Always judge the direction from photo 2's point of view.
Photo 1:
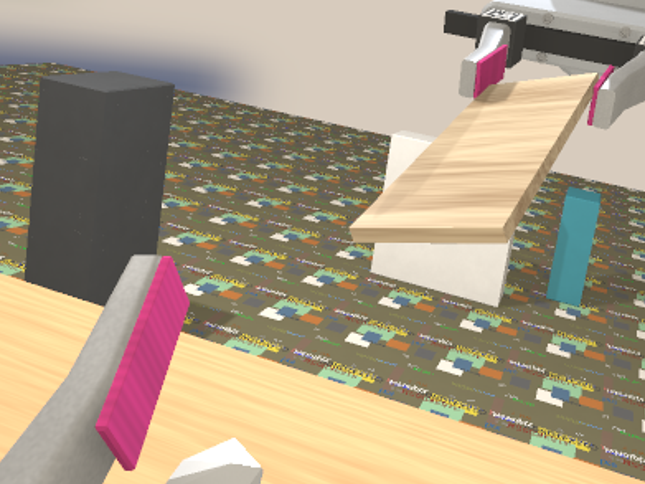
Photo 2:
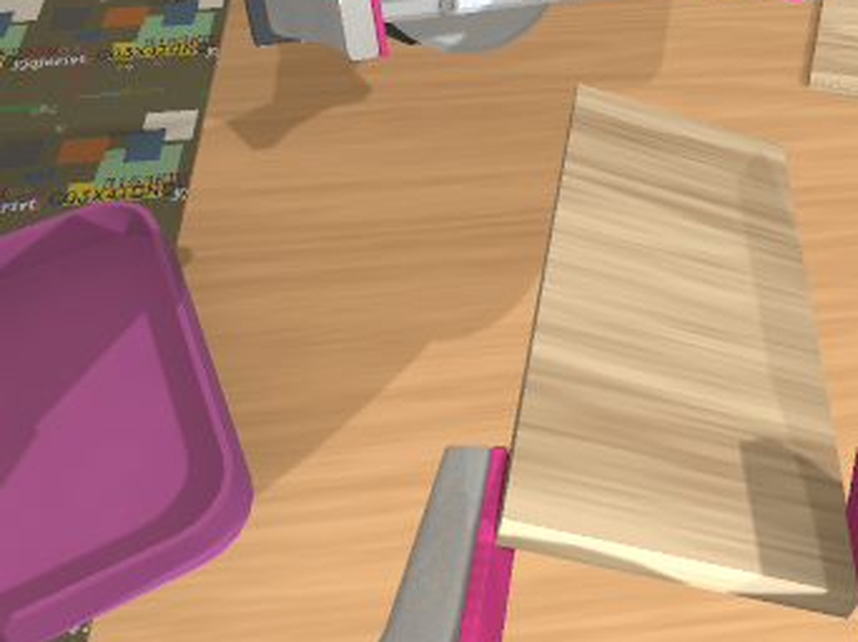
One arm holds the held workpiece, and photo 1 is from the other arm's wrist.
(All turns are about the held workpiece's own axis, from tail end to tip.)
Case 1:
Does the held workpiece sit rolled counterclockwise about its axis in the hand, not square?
no

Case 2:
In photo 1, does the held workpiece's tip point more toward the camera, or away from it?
toward

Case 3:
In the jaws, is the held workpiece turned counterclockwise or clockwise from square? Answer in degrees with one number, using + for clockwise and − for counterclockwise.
19
